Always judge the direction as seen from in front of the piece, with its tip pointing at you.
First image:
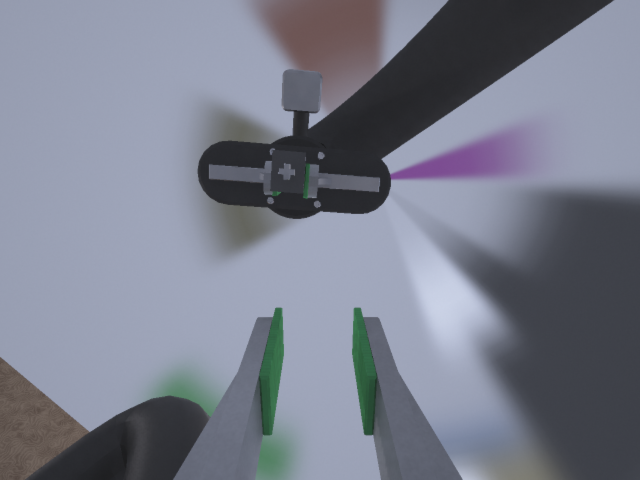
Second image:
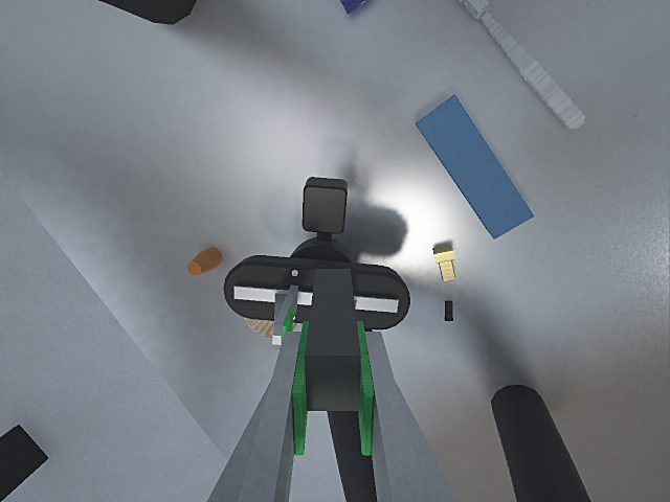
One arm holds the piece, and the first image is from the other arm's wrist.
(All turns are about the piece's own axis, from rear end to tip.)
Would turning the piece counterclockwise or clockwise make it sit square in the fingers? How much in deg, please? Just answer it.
0°
